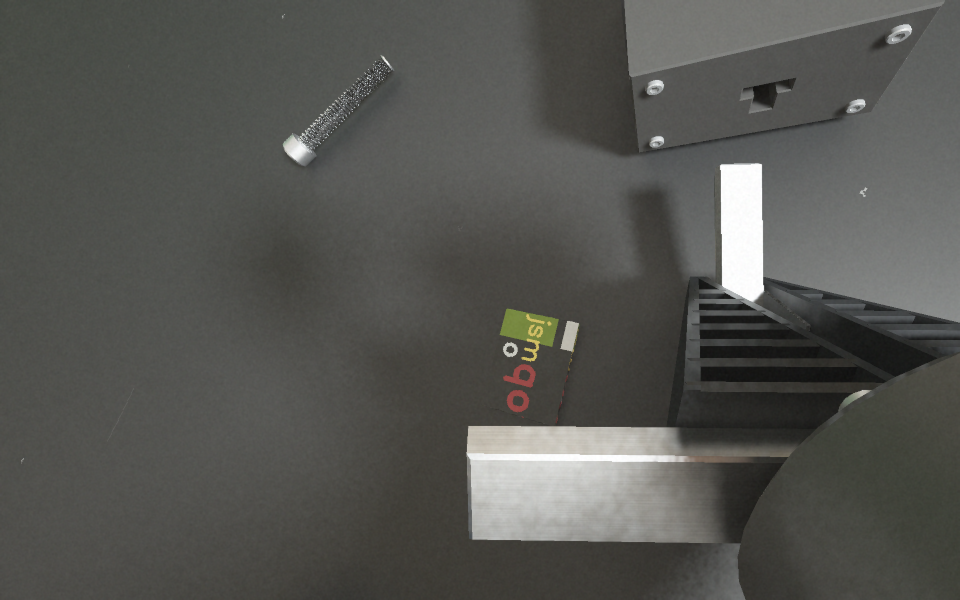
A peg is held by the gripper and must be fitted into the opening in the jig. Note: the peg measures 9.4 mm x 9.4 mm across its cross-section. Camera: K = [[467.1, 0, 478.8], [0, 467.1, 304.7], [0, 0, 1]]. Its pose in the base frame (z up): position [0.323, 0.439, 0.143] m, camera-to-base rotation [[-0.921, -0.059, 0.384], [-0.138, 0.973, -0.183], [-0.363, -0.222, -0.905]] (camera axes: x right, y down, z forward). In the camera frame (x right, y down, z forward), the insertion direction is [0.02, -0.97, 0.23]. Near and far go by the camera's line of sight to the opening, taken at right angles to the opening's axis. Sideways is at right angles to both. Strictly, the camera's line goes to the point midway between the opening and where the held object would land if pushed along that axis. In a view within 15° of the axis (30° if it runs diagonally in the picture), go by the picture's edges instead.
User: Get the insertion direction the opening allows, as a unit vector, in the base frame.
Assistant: [0.13, -0.99, 0.00]

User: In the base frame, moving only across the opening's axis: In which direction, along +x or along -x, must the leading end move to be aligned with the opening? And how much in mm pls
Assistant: -x, 10 mm

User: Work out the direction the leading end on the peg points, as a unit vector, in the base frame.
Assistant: [0.07, -0.97, 0.23]

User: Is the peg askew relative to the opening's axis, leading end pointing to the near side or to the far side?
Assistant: Near side

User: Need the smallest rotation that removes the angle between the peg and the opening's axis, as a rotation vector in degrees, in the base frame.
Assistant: [13, 2, 3]

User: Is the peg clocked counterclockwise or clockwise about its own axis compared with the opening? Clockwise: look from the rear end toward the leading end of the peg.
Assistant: Clockwise

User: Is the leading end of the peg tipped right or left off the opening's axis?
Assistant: Right

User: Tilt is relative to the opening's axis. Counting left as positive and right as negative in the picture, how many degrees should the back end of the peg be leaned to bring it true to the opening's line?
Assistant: -5°

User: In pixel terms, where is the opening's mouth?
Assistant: (764, 97)

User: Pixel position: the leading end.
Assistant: (730, 168)

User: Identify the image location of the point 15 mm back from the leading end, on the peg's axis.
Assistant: (731, 230)

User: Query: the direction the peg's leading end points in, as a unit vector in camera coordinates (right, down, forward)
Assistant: [-0.02, -1.00, 0.00]

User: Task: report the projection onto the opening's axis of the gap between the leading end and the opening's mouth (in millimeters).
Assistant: 19 mm
